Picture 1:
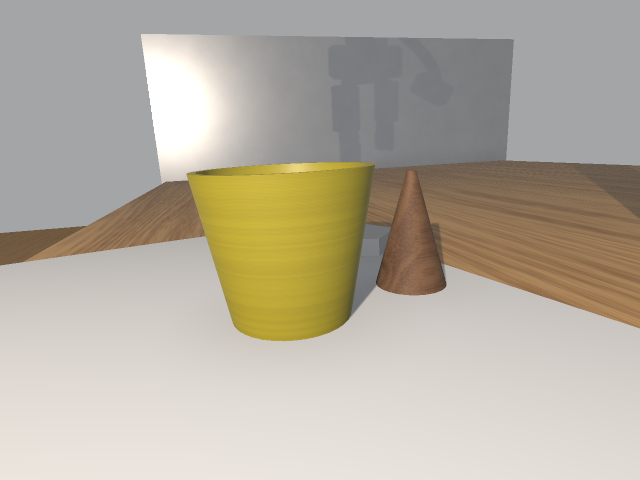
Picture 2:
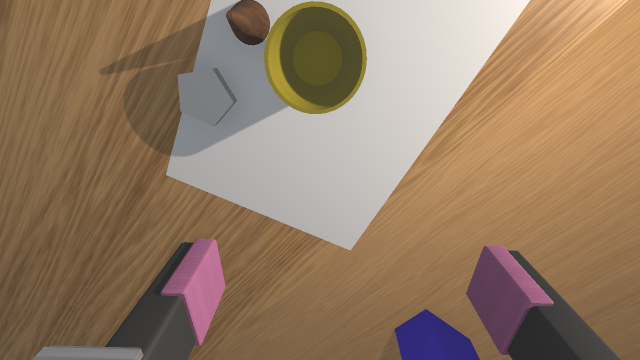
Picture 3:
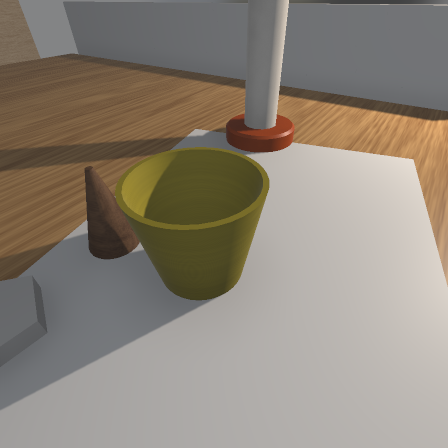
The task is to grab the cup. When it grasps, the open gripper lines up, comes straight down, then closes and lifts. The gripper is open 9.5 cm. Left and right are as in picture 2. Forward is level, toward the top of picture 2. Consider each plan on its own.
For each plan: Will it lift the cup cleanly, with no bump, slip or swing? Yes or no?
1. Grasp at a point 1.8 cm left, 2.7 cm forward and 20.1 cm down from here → No
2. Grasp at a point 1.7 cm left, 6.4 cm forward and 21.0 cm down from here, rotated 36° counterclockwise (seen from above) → Yes
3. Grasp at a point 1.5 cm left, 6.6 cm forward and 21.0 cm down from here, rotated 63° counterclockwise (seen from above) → Yes
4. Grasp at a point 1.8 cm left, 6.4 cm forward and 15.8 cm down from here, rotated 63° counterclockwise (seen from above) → No
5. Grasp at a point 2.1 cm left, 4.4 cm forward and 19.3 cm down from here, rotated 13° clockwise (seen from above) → Yes
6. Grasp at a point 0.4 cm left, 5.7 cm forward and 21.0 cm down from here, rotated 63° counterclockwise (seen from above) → Yes
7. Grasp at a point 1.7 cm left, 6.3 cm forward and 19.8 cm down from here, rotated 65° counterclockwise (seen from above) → Yes
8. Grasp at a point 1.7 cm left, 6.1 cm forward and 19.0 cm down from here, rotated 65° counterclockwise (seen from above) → Yes
